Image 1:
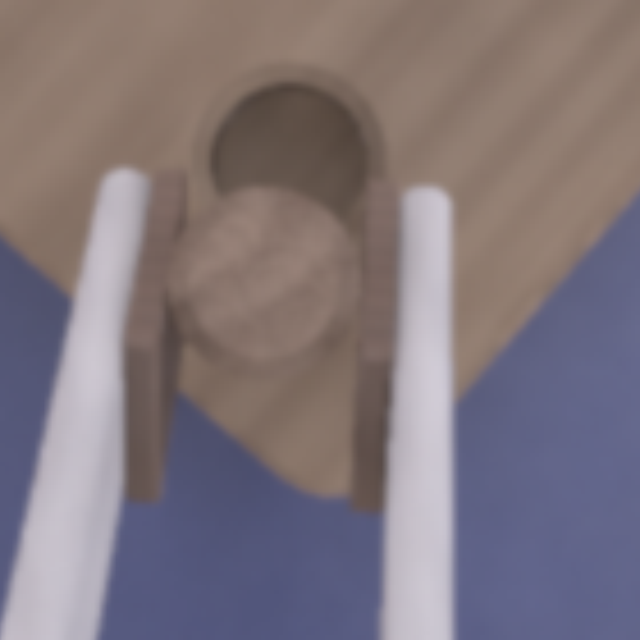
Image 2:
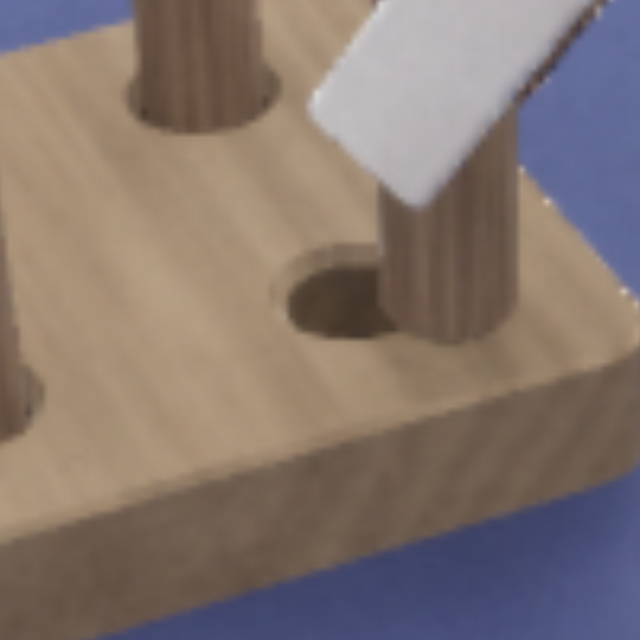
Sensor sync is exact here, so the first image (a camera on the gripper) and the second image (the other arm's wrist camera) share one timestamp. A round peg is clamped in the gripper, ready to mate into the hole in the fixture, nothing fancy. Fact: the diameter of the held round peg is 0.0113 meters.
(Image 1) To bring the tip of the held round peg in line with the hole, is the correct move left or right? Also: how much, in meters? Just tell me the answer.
right, 0.0004 m
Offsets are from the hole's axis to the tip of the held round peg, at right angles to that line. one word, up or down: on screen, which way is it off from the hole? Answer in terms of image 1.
down
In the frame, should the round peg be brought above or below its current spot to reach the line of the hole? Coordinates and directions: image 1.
Above
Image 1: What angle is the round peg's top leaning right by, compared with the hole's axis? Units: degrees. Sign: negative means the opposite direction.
0
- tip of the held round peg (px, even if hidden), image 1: [283, 282]
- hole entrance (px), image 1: [289, 160]
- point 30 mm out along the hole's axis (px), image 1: [274, 127]
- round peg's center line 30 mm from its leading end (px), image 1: [267, 283]
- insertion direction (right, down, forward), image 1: [-0.05, -0.01, 1.00]
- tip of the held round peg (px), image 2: [449, 311]
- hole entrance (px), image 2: [354, 290]
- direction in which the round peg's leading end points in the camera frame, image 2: [0.04, 0.69, 0.73]
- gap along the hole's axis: 0.0005 m
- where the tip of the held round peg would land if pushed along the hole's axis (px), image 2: [449, 316]
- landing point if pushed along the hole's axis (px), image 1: [283, 283]
